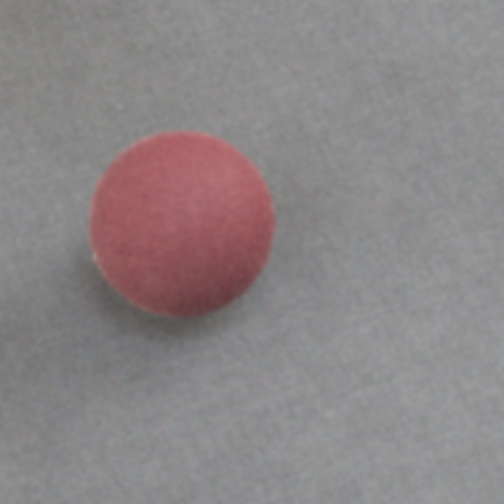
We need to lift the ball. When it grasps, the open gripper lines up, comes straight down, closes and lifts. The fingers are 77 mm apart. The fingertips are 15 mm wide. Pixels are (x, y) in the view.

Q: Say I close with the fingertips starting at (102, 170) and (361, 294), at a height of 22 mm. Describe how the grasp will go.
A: It's held firmly, and lifts cleanly.
